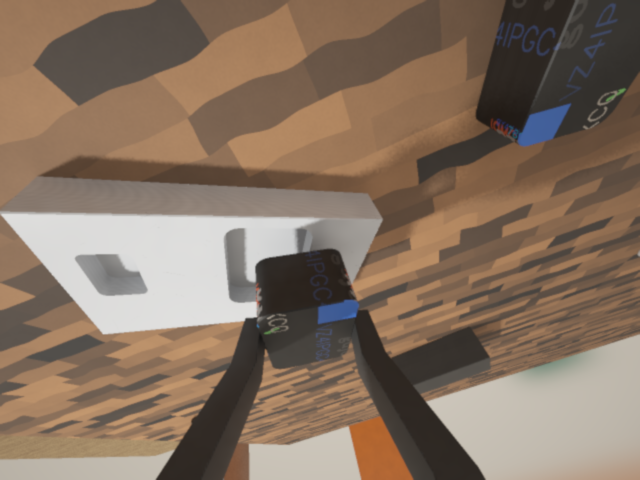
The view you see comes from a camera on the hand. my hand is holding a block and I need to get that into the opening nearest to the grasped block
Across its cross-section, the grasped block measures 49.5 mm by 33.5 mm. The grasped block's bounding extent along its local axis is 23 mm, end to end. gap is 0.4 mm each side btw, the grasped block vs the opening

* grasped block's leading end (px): (301, 289)
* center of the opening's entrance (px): (267, 270)
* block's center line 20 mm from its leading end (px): (309, 332)
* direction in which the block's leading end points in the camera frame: [-0.21, -0.70, 0.68]
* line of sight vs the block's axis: 57 degrees
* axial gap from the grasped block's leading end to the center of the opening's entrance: 9.1 mm
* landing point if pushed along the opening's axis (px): (298, 272)
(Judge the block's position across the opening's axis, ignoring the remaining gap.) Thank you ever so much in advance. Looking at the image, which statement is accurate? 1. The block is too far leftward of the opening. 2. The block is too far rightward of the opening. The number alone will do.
2
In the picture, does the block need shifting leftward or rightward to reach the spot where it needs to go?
It needs shifting leftward.
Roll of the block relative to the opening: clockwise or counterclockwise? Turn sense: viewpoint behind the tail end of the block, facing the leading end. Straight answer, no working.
counterclockwise
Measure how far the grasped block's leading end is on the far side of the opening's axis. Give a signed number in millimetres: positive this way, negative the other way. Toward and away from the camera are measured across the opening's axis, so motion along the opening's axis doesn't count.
5.3
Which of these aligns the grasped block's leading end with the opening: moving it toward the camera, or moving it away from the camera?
toward
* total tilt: 0 degrees
